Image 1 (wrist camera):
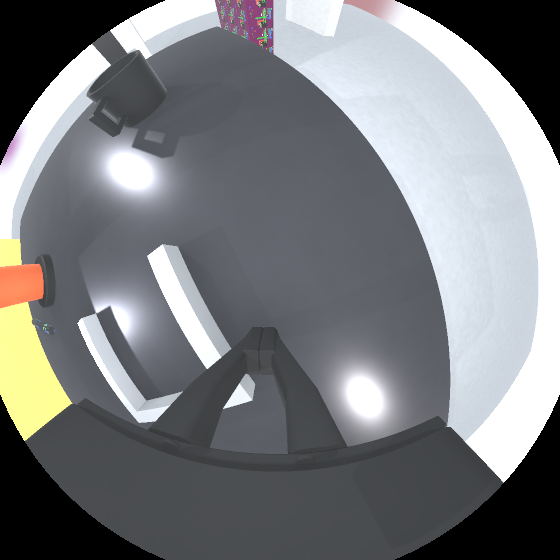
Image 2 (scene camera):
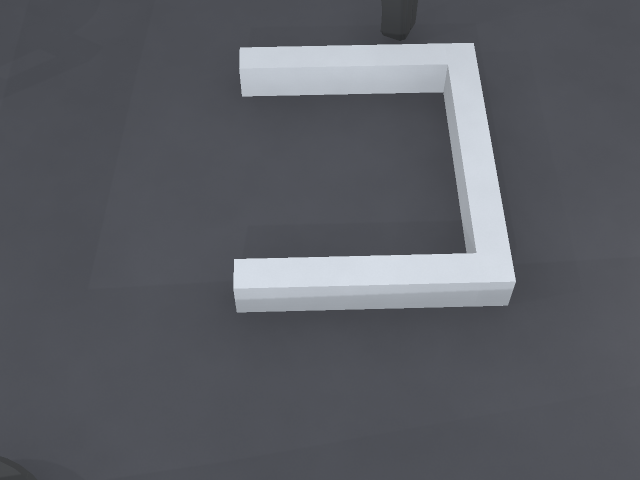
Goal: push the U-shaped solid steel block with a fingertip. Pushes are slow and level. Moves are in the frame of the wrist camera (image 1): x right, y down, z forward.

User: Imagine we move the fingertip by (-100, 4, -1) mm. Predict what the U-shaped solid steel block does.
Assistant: It slides, and turns counterclockwise by about 20° (seen from above).

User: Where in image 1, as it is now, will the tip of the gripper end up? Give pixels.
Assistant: (156, 333)

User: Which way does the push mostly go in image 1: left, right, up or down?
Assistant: left
